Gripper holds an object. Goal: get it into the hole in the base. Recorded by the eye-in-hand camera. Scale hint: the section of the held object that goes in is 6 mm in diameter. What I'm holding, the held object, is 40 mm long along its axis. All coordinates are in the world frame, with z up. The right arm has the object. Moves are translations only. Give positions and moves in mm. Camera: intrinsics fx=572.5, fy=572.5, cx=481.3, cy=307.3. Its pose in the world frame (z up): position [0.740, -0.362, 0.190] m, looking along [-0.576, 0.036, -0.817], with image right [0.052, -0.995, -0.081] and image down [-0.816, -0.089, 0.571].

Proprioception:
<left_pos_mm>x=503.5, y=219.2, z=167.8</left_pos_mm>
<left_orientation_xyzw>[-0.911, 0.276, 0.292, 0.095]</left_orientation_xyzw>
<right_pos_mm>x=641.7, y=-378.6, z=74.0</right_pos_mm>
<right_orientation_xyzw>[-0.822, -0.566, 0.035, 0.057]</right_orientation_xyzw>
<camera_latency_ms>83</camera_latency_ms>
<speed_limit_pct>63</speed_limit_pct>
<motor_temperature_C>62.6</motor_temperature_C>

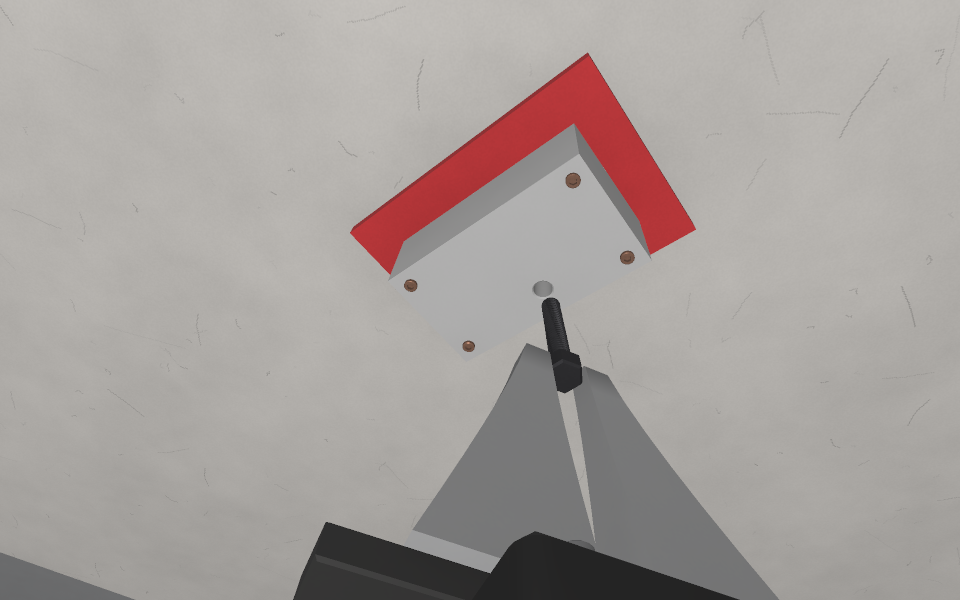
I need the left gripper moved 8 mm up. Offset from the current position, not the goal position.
x=0.0, y=0.0, z=8.0
